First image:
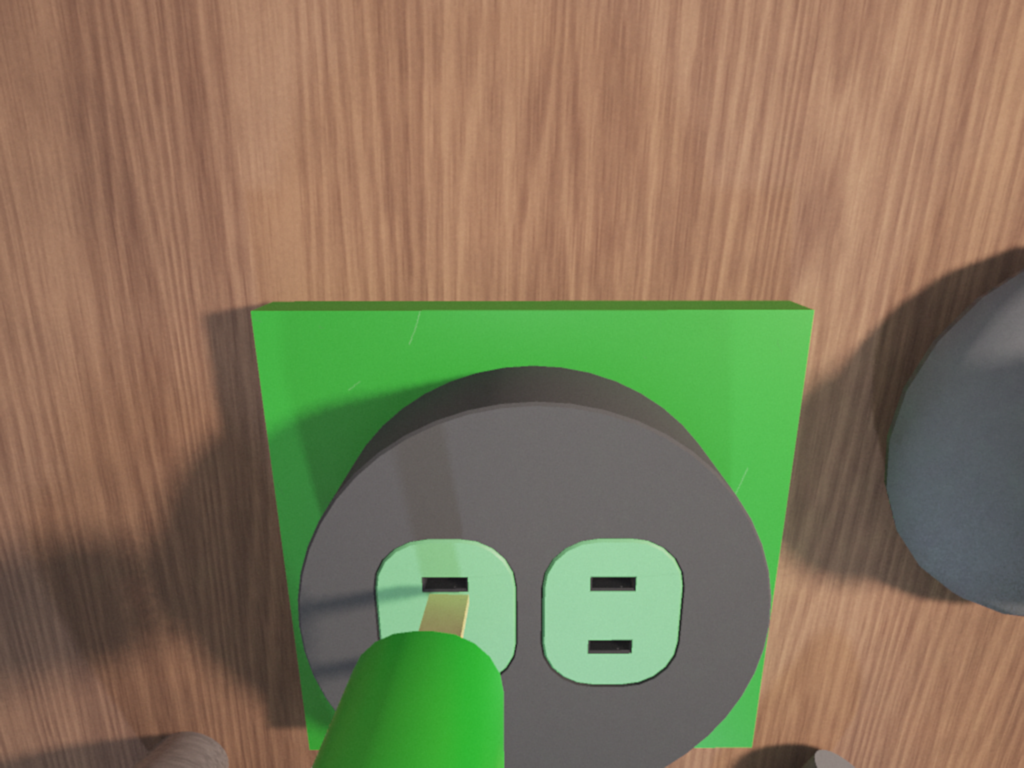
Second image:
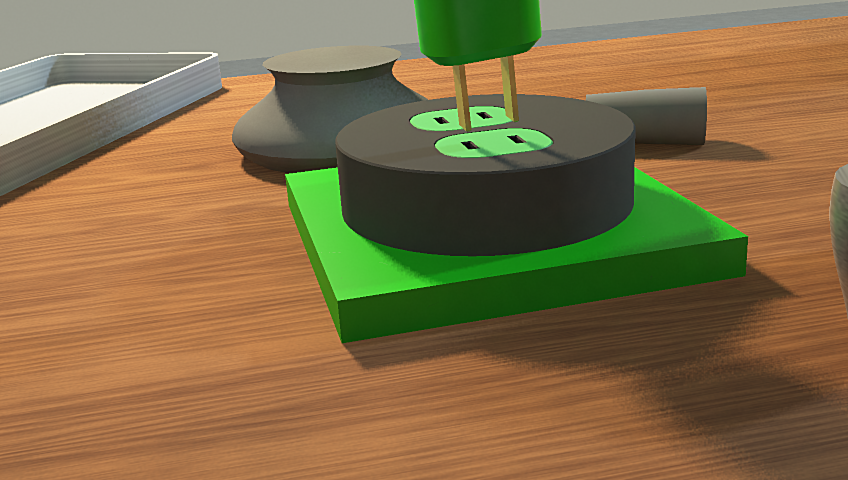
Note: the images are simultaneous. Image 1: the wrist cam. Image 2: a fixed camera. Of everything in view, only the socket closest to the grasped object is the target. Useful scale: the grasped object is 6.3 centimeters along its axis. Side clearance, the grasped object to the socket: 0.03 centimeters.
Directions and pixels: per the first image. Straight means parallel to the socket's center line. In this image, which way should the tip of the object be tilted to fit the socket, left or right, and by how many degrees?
Left, 2 degrees

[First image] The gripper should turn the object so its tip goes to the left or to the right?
So the tip goes to the left.

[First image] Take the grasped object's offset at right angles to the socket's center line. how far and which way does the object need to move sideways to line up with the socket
1.1 mm left

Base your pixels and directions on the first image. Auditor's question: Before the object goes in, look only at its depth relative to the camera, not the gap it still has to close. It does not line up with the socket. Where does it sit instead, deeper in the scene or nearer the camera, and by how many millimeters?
Nearer the camera, 0.8 mm

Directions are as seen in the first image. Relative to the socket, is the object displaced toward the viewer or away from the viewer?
Toward the viewer

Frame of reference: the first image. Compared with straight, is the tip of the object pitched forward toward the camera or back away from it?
The tip is pitched back away from the camera.

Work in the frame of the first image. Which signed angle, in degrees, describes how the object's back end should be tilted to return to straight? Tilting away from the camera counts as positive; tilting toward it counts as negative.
+4°
